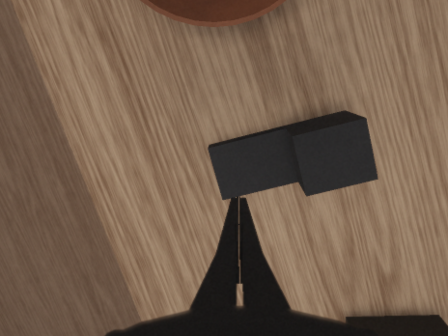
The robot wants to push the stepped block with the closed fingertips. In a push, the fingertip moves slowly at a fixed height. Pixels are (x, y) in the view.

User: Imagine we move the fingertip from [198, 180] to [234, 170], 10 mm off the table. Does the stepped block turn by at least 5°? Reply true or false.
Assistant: false

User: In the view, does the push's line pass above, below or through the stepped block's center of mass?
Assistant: Through it
